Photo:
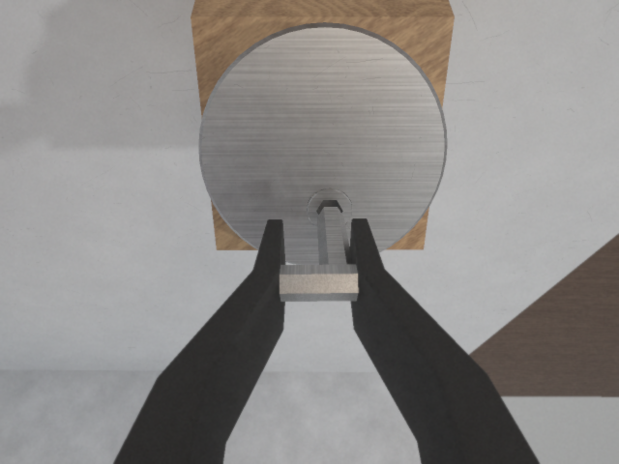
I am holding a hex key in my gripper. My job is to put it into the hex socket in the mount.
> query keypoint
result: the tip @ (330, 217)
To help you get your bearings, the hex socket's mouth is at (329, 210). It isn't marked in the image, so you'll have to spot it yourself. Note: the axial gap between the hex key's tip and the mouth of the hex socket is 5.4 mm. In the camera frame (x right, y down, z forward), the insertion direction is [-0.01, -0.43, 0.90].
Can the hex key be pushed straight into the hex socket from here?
Yes. It's lined up and straight, so slide it straight in.
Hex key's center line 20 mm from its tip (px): (333, 244)
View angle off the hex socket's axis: 23 degrees
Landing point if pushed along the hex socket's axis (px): (329, 210)
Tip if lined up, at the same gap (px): (330, 217)
